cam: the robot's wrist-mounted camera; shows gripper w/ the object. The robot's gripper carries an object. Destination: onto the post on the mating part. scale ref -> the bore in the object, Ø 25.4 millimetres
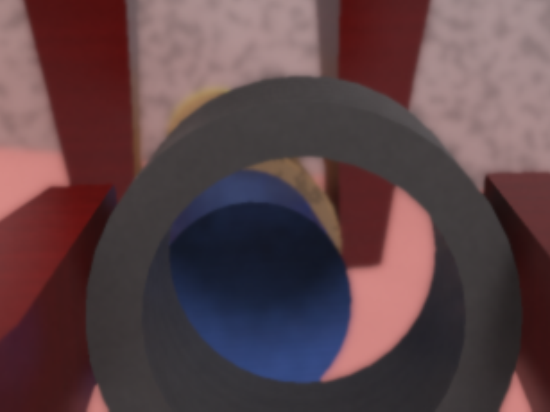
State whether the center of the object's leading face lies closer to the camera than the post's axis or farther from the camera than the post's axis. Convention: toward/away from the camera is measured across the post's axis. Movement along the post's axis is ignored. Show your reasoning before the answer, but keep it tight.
Leading end at (301, 252), post at (251, 305)
Gap along the axis ≈ 11.1 mm
Pushed straight on, it lands at (288, 223)
Its miss has a component of 65.0 px closer to the camera
Scale that way ≈ 9.24 px/mm
Offset = 65.0 / 9.24 = 7.0 mm
Final answer: Closer
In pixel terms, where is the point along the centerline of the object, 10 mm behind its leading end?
(302, 296)
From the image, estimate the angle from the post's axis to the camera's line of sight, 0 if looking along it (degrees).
19
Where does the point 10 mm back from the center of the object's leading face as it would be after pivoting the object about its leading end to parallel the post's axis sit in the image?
(317, 285)
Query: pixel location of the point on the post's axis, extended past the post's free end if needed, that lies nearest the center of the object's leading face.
(259, 346)
